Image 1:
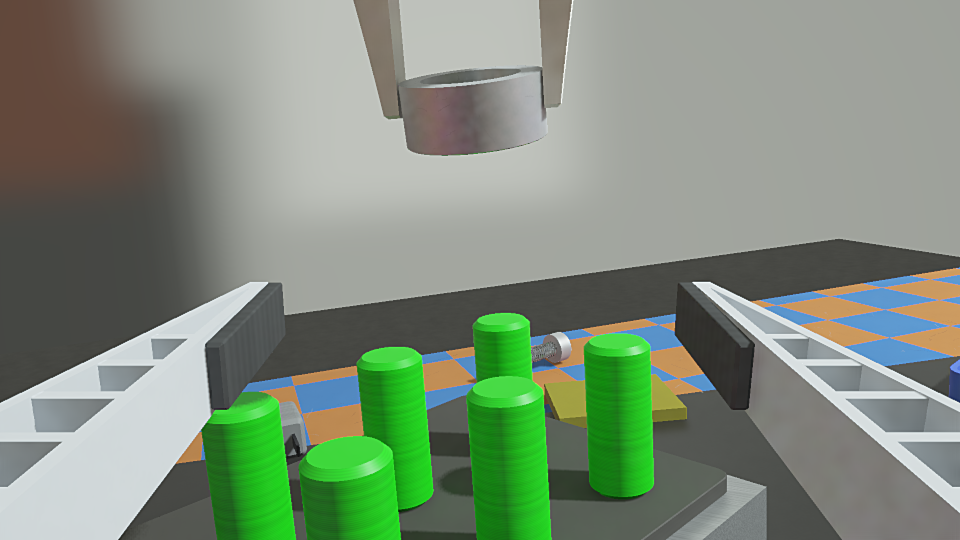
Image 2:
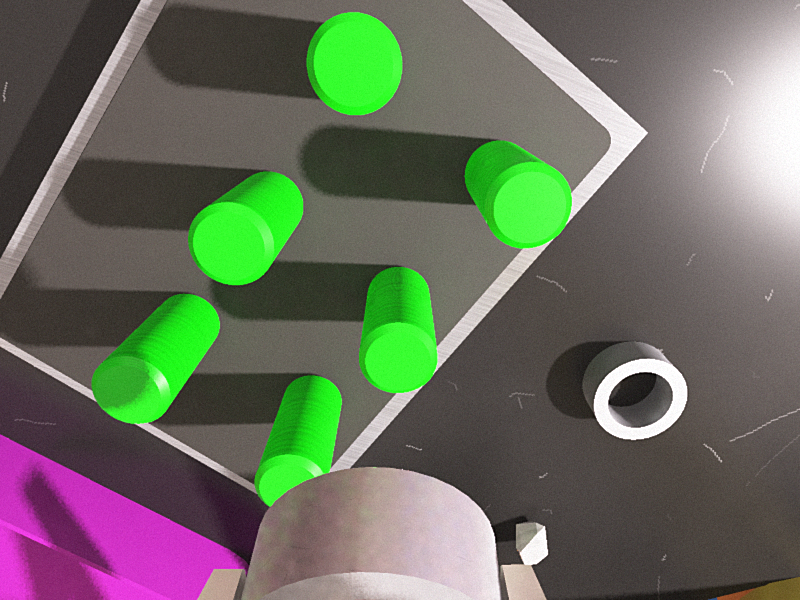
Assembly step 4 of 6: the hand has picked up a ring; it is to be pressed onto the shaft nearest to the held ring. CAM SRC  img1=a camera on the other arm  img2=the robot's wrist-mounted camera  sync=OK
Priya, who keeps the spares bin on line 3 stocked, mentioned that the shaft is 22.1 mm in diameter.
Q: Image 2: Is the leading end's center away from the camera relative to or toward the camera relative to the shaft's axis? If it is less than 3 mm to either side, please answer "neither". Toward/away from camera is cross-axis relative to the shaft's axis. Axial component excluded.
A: neither

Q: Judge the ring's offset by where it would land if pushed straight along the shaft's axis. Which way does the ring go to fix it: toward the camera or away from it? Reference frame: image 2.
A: Away from the camera, 2 mm.

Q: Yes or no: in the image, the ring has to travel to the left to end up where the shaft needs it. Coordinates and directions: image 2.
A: No

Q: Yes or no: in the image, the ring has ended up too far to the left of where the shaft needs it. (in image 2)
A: Yes

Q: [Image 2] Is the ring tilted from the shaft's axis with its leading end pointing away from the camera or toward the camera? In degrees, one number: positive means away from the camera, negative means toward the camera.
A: -10

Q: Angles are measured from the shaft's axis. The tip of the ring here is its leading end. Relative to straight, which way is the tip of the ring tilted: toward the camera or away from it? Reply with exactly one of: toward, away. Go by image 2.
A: toward
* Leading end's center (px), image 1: [477, 139]
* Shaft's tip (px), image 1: [504, 386]
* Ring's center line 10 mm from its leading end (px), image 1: [473, 102]
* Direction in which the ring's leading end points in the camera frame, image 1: [0.11, 0.93, 0.35]
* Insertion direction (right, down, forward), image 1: [0.07, 0.98, 0.19]
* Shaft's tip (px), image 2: [398, 362]
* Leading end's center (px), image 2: [376, 547]
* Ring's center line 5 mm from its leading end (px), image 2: [375, 576]
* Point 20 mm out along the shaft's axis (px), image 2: [398, 399]
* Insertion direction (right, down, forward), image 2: [-0.01, -0.37, 0.93]
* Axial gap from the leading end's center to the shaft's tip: 70 mm
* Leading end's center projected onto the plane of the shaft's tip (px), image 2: [386, 354]
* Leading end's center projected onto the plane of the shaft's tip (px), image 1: [493, 384]

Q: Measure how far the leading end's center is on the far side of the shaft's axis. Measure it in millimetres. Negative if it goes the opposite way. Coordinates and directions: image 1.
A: 3

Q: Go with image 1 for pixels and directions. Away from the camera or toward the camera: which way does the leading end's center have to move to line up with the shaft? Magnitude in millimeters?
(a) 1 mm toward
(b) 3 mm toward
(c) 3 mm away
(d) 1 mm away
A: b

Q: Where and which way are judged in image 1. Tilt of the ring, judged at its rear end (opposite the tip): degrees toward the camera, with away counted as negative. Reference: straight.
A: 10°

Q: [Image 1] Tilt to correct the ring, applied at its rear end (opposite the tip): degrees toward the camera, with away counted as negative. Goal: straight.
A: -10°
